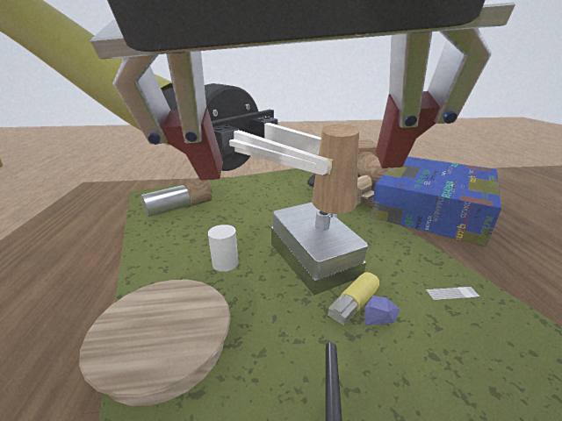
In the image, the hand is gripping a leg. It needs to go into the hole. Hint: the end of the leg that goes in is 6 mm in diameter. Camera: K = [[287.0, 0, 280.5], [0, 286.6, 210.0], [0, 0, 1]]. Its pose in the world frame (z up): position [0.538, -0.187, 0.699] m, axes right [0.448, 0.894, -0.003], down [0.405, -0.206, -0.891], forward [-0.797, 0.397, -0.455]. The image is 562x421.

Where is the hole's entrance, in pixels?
[323, 212]

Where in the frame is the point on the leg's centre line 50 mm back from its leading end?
[338, 149]

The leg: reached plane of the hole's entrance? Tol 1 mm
Yes

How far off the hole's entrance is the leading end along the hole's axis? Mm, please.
0.4 mm

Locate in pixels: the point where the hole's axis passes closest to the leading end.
[323, 212]

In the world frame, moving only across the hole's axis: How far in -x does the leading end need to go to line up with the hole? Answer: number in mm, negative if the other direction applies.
6.4

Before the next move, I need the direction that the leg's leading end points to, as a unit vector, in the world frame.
[-0.11, 0.09, -0.99]

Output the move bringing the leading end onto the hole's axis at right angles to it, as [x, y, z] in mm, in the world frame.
[-6.4, -3.4, 0.5]

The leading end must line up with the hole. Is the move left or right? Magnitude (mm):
Left, 6.6 mm

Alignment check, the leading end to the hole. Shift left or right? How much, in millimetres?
Left, 6.6 mm

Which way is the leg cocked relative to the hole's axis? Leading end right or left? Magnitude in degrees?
Right, 3°

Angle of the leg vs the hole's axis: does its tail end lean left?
Yes

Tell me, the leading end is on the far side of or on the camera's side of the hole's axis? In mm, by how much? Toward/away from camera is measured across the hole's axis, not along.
Camera's side, 2.9 mm

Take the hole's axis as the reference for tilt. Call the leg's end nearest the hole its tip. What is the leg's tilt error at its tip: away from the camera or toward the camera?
The tip is off by 5° away from the camera.

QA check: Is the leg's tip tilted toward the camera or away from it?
The tip is tilted 5° away from the camera.
